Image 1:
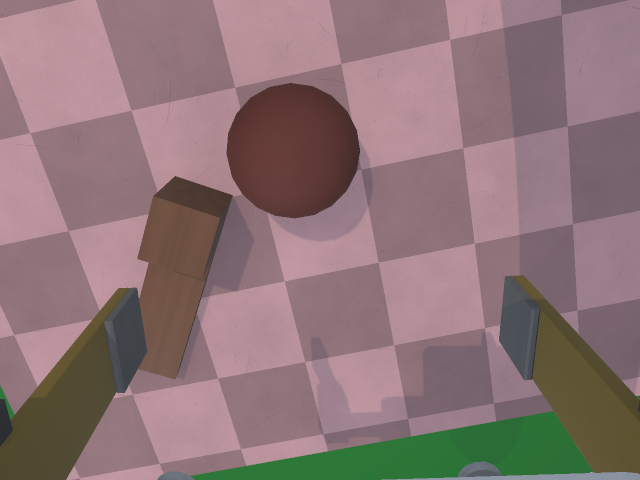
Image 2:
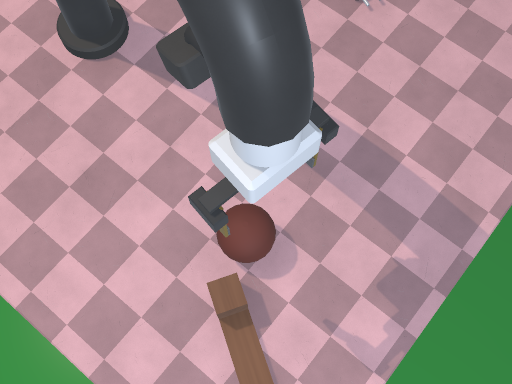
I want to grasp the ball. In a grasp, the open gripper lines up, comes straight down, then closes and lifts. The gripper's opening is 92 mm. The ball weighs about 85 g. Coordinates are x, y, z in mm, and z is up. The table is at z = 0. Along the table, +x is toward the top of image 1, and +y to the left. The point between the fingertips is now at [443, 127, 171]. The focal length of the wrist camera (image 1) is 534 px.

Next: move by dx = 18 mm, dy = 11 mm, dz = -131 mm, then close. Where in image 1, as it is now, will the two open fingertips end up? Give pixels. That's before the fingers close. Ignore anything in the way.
[198, 154] and [391, 148]

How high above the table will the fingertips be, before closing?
40 mm

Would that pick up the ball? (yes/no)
yes
